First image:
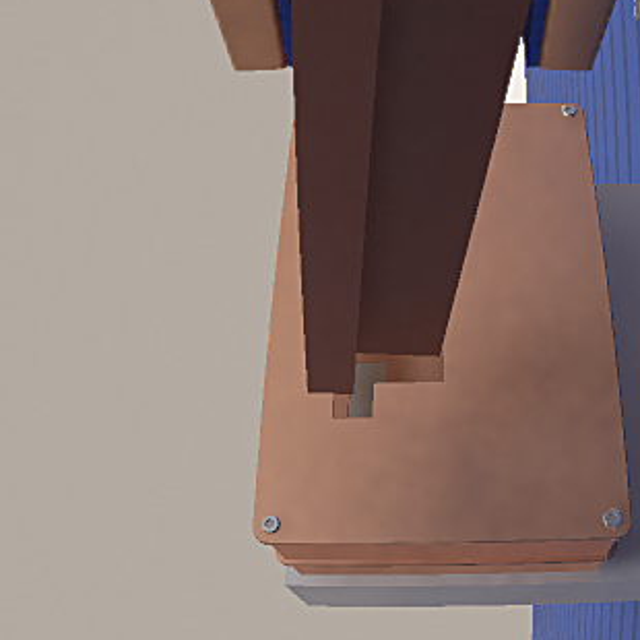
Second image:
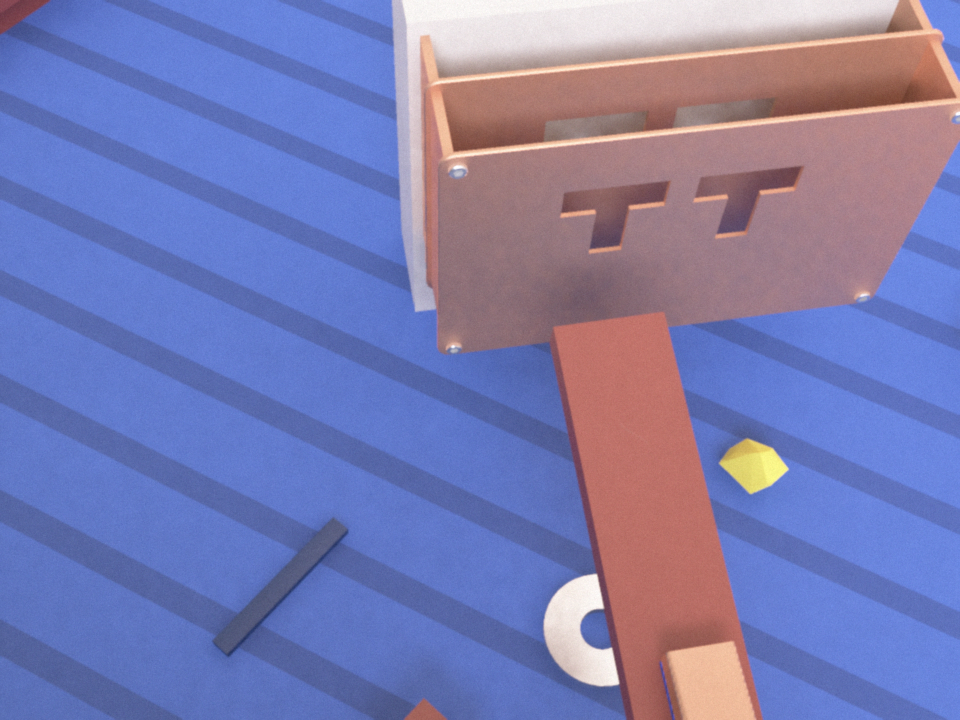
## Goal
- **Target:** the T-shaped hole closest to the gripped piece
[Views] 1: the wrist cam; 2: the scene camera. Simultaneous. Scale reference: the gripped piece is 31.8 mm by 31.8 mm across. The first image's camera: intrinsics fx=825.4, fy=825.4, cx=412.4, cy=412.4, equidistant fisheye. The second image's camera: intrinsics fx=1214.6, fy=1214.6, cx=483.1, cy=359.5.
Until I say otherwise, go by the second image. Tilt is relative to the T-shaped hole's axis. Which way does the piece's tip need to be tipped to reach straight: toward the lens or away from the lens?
Away from the lens, by 9°.
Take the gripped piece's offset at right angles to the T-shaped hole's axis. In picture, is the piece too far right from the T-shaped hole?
No
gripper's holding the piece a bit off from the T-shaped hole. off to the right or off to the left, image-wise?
to the left
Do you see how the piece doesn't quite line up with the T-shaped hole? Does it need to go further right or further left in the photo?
It needs to go further right.
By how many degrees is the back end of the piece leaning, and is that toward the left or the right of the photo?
2°, toward the left.
